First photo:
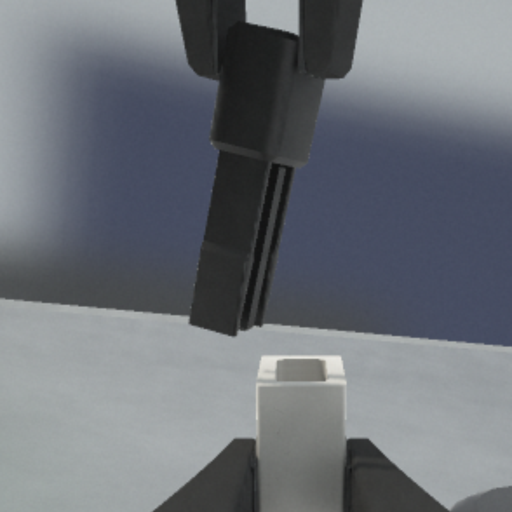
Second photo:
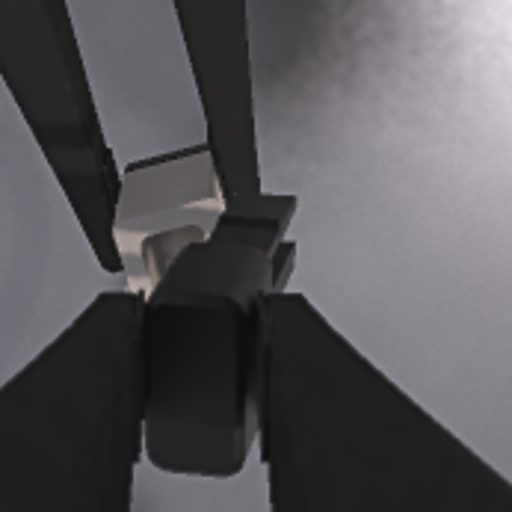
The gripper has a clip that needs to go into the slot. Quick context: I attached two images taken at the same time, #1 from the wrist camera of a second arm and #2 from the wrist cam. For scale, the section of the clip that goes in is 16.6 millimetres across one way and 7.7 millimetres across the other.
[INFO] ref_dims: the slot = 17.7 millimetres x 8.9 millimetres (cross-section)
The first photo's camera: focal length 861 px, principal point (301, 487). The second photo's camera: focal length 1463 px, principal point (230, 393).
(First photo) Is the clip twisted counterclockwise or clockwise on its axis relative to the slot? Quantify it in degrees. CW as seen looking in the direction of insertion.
clockwise, 15 degrees

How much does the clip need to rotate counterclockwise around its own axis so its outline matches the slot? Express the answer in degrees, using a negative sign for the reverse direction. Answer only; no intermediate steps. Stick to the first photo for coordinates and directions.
15

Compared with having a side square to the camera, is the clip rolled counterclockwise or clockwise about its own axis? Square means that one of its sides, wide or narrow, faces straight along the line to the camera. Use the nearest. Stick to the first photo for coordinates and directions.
clockwise

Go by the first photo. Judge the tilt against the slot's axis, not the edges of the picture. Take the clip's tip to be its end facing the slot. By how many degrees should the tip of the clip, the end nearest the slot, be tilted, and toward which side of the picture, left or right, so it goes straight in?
13° to the right

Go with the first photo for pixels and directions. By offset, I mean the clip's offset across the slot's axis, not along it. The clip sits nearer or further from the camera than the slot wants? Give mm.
Nearer, 5 mm.

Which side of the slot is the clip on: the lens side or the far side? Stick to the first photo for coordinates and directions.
the lens side

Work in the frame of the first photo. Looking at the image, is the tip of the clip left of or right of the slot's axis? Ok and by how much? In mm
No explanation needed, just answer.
left, 12 mm

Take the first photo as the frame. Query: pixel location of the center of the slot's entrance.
(301, 369)

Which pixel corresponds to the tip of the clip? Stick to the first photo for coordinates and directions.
(227, 325)

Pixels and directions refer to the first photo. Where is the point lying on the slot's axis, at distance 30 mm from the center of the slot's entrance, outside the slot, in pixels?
(301, 183)

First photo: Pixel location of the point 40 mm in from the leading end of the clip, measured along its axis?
(279, 56)

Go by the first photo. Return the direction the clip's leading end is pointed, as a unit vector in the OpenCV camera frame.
[-0.22, 0.91, 0.35]

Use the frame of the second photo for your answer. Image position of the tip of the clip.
(265, 250)

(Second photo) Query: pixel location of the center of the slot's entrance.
(187, 291)

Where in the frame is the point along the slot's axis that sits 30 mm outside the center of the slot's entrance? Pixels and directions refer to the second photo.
(184, 375)

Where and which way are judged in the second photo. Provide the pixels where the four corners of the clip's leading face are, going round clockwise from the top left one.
(236, 192), (297, 196), (294, 307), (235, 302)

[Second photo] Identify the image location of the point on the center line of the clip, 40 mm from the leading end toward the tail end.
(197, 381)

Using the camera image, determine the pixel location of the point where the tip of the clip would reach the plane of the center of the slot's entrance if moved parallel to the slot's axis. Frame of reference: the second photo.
(263, 231)

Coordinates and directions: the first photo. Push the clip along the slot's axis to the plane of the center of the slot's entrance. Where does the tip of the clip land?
(228, 376)

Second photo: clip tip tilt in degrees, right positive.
12
